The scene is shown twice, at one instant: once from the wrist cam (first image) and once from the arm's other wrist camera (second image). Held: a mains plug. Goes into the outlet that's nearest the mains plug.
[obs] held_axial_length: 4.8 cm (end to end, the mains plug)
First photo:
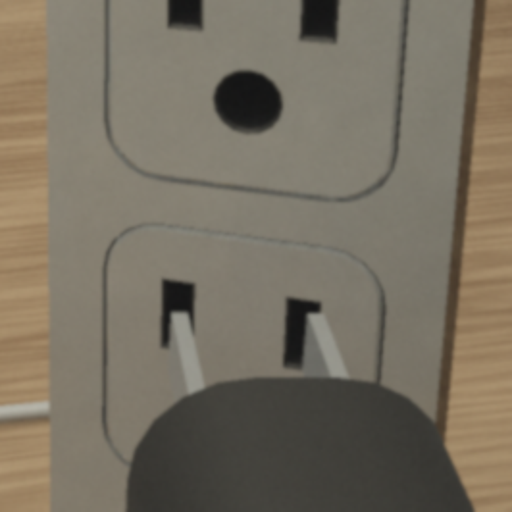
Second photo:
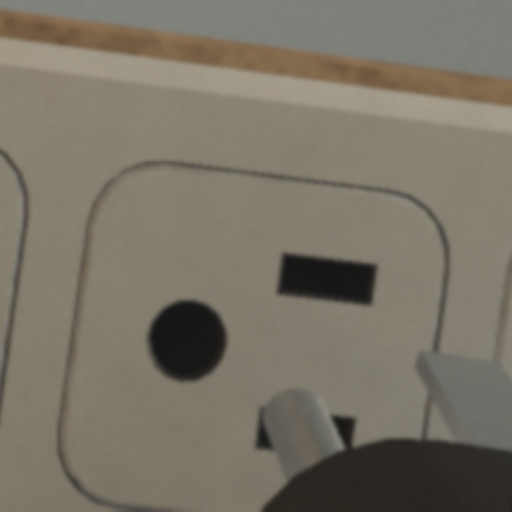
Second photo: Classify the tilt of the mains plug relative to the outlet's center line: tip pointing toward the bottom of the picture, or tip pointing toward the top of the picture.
up
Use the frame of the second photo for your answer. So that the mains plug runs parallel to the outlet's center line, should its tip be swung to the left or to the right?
left
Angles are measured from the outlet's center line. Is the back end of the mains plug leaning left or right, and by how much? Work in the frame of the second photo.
Left, 4°
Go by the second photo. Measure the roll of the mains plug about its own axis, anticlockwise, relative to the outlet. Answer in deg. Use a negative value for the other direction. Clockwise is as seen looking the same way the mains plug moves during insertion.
-2
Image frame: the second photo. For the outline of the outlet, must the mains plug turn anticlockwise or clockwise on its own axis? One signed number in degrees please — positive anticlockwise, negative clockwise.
2
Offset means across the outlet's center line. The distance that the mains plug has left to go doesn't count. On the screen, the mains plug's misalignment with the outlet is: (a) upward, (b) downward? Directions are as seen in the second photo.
(b) downward
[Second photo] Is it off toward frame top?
No
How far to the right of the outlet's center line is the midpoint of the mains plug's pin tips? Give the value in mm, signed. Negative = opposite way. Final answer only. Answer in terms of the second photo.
5.0
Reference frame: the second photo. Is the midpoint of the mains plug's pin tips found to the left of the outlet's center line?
no
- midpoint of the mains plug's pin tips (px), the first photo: x=241, y=385
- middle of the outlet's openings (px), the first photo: x=237, y=368
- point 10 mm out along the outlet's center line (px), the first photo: x=221, y=426
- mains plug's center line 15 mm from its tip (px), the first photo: x=270, y=494
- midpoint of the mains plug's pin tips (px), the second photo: x=366, y=422
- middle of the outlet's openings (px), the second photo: x=256, y=349
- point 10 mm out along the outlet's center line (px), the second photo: x=299, y=387
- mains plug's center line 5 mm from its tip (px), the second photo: x=387, y=465
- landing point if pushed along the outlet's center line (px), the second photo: x=315, y=378
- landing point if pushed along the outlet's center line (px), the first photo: x=257, y=326
